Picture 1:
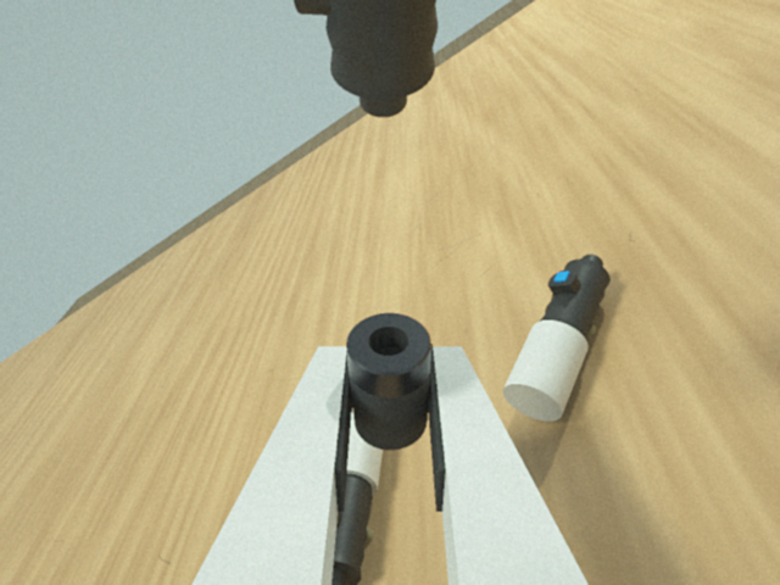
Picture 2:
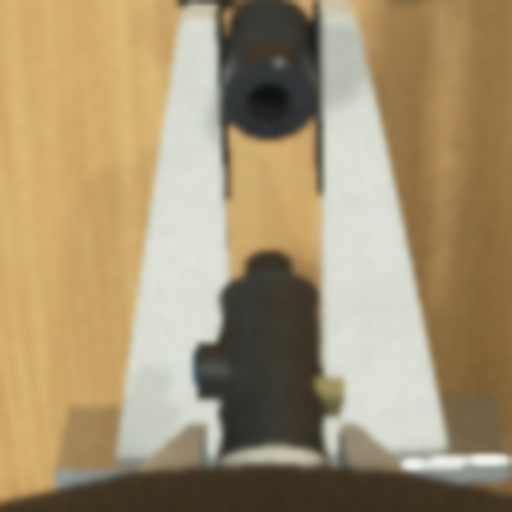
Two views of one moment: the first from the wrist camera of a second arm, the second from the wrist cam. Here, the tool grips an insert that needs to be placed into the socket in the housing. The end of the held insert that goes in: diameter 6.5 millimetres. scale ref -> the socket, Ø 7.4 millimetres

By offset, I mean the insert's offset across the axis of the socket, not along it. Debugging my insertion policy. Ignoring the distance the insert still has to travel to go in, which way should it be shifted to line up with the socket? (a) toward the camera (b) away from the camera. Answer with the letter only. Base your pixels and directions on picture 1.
a
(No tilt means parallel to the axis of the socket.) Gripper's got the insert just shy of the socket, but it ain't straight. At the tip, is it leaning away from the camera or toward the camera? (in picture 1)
Away
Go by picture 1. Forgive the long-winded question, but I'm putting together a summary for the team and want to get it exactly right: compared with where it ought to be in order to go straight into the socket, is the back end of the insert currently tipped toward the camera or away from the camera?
Toward
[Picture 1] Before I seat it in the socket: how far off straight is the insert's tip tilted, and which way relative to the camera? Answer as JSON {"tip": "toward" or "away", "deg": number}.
{"tip": "away", "deg": 16}
